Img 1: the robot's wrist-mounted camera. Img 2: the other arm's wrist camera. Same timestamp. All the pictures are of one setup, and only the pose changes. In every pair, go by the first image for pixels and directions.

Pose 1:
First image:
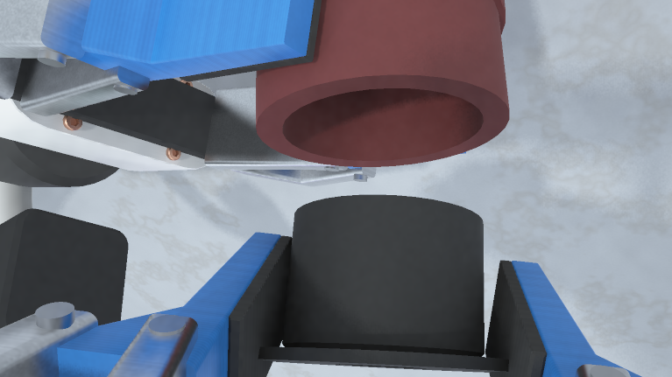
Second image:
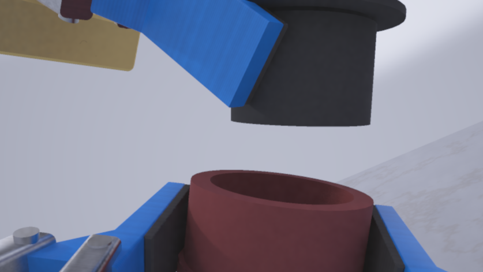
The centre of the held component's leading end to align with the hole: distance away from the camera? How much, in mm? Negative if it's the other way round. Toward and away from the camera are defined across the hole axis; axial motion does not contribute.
-3
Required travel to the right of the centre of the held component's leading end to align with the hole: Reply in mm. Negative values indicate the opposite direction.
0
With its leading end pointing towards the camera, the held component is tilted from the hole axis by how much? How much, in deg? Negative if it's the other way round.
-3
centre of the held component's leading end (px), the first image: (388, 222)
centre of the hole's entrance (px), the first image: (382, 130)
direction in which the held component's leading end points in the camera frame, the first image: [0.05, -0.95, 0.31]

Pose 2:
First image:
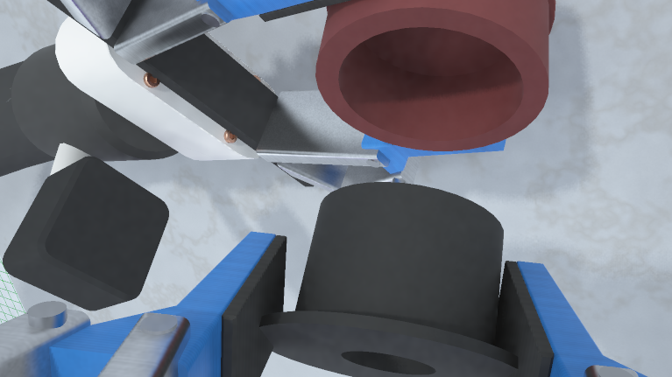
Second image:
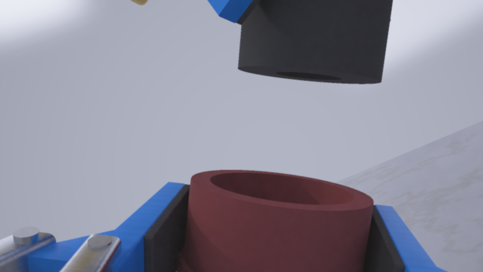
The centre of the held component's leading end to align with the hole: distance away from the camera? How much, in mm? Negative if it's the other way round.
-5
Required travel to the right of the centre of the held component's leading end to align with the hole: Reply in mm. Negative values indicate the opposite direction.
1
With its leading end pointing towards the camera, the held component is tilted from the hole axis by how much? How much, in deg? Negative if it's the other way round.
0
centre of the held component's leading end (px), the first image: (410, 226)
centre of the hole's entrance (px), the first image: (429, 91)
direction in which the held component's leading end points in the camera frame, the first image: [0.17, -0.88, 0.44]

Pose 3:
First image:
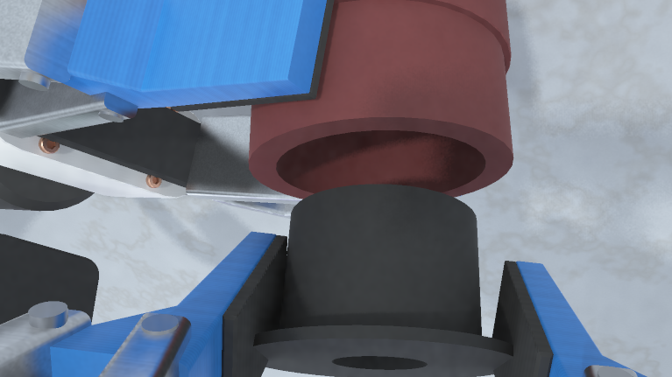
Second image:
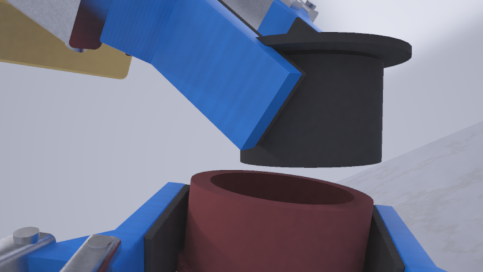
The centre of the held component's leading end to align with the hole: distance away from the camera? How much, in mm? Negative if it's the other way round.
-8
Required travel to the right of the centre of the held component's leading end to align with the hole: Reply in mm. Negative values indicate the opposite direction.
0
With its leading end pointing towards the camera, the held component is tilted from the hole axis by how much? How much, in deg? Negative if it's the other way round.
-7
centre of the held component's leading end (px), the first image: (383, 223)
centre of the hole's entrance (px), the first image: (380, 171)
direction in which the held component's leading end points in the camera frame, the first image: [0.03, -0.91, 0.42]

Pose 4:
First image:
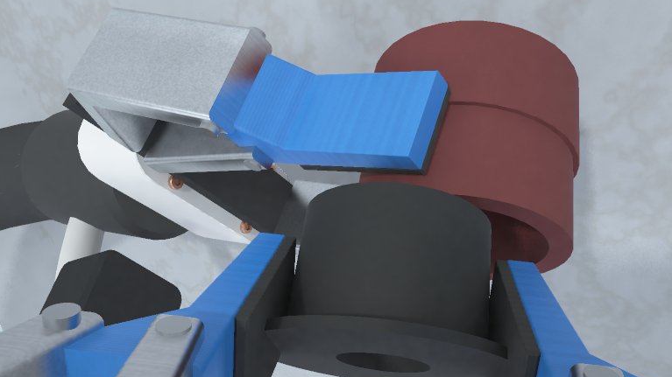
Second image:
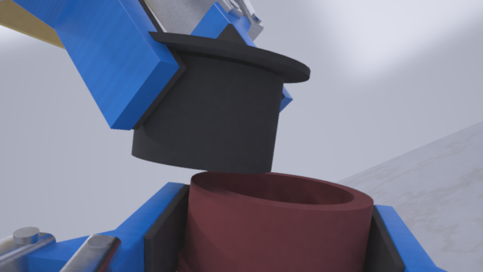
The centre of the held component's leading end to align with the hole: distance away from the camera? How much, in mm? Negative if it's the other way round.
19
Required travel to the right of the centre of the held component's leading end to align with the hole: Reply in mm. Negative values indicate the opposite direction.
14
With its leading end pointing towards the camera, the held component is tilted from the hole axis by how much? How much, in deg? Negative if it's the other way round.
0
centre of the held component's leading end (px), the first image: (397, 224)
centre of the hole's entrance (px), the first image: (458, 243)
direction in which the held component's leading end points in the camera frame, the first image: [0.11, -0.89, 0.44]

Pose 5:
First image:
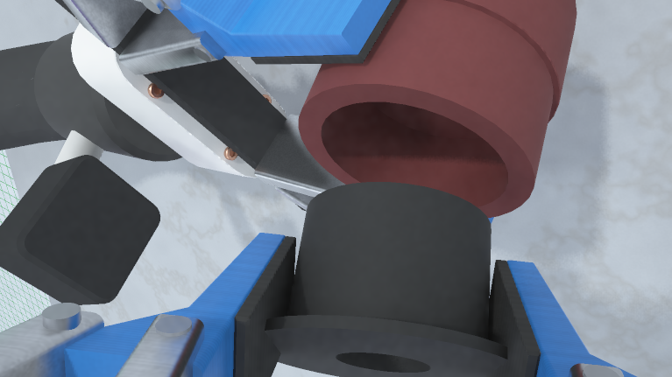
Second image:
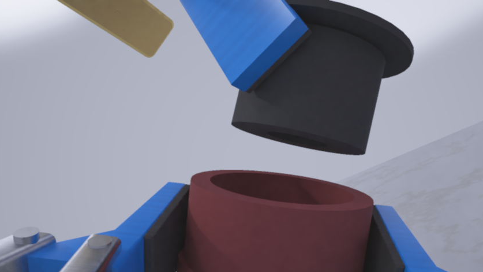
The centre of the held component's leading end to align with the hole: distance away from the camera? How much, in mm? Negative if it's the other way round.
-2
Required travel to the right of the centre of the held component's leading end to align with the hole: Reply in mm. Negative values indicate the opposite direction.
-1
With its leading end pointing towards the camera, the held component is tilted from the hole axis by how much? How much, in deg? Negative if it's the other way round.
-1
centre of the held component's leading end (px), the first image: (397, 224)
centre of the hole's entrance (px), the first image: (411, 162)
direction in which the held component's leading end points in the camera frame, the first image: [0.11, -0.89, 0.44]
